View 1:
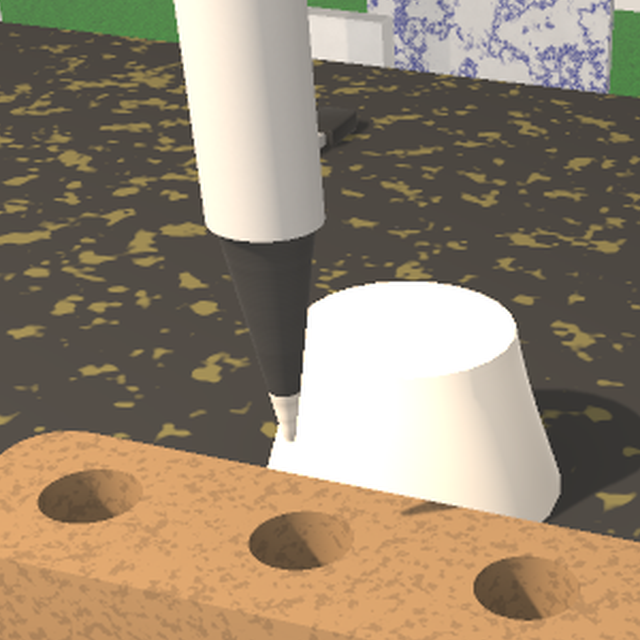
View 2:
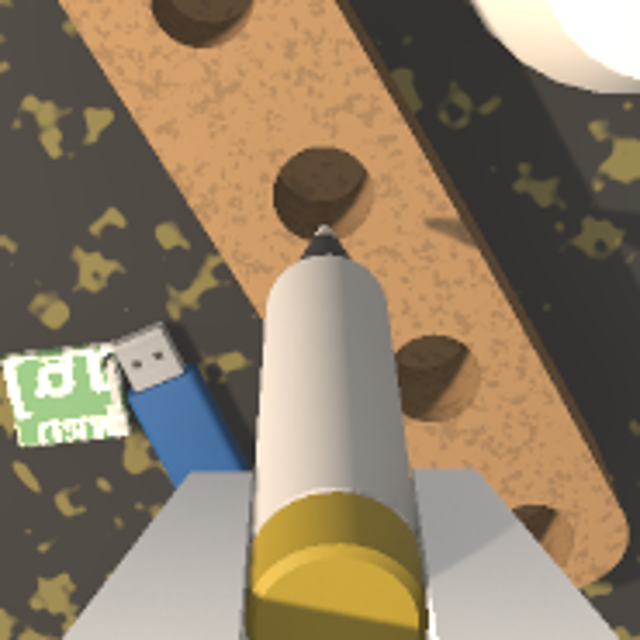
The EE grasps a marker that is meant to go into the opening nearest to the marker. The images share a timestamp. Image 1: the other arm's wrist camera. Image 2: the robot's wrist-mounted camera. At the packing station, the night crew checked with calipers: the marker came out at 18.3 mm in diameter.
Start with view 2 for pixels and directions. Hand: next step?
It's lined up and straight, so slide it straight in.
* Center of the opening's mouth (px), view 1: (301, 539)
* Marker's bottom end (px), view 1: (290, 439)
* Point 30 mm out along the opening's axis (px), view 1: (285, 397)
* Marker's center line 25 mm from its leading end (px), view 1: (275, 308)
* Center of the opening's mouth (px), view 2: (323, 195)
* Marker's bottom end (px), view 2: (324, 230)
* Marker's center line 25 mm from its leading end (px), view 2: (325, 278)
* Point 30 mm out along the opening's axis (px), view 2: (324, 245)
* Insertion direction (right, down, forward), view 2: [0.00, -0.43, 0.90]
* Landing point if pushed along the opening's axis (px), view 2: (323, 195)
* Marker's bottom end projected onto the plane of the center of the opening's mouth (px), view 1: (301, 539)
